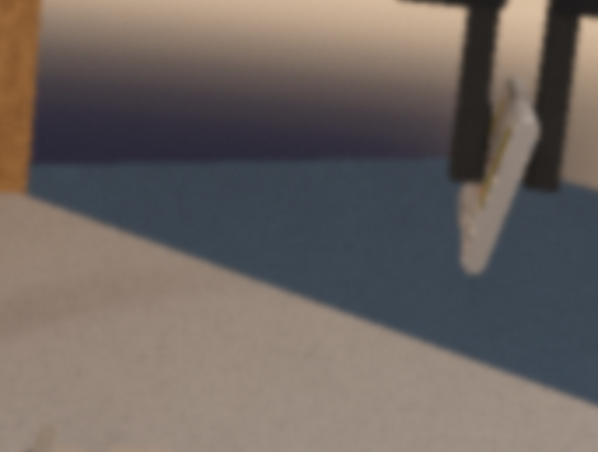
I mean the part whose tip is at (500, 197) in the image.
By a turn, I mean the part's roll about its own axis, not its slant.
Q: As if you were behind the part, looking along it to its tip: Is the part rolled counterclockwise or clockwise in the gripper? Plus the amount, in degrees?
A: Counterclockwise, 15 degrees

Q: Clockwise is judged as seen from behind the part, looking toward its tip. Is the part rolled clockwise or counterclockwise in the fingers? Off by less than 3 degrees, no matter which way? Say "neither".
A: Counterclockwise

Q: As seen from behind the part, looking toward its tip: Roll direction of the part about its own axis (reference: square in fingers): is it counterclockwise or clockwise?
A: Counterclockwise

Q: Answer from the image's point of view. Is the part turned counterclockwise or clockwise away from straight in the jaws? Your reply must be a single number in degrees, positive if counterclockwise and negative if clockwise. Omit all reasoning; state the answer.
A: -15
